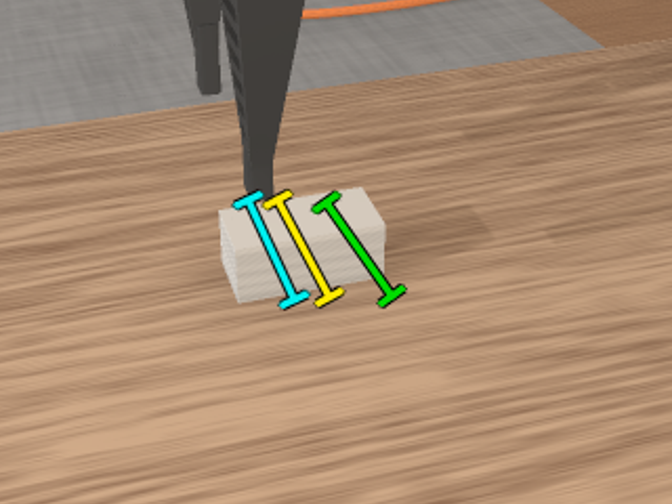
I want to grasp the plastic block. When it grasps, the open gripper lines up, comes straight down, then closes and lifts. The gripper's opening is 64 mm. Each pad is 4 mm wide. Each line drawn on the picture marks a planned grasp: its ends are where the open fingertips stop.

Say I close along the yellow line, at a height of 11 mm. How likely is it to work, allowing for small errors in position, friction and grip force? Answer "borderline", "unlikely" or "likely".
likely
